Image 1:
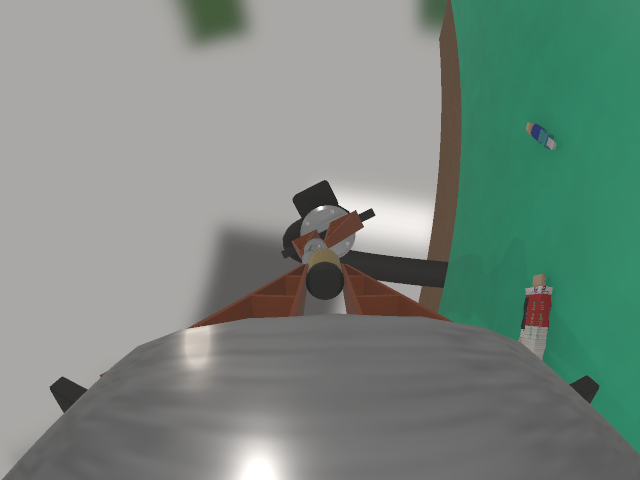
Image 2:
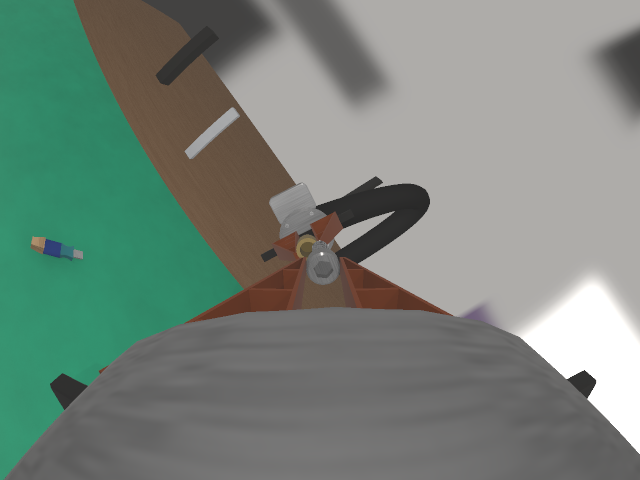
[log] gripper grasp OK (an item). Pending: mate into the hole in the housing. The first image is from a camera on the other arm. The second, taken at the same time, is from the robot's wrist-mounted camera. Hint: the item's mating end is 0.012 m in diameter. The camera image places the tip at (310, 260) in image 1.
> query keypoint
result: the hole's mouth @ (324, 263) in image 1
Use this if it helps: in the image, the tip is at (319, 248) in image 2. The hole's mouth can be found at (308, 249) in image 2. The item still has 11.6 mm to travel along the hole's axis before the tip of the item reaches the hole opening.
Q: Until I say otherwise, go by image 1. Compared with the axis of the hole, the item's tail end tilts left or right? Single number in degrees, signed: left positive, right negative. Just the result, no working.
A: -4

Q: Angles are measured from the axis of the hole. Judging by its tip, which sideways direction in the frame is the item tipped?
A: Left

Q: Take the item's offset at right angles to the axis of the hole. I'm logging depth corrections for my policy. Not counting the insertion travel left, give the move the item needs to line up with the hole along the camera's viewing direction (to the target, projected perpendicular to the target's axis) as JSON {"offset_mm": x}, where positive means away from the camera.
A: {"offset_mm": -2}

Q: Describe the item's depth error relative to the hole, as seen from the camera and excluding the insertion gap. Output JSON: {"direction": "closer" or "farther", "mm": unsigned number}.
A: {"direction": "farther", "mm": 2}

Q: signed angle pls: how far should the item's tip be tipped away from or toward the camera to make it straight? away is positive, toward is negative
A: +4°

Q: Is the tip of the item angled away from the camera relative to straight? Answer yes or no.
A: no
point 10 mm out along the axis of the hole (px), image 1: (324, 259)
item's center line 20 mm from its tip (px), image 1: (313, 255)
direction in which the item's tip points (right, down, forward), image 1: [-0.07, 0.11, -0.99]
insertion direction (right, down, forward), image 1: [-0.01, 0.18, -0.98]
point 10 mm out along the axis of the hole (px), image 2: (308, 251)
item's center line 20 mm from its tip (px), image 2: (321, 255)
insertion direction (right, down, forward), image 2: [-0.06, -0.12, 0.99]
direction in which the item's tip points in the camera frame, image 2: [-0.04, -0.21, 0.98]
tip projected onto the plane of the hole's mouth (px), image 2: (319, 246)
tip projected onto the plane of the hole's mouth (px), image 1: (309, 265)

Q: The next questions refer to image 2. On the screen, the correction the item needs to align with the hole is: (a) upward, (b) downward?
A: (b) downward

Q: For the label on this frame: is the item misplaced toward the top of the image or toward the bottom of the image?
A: Top
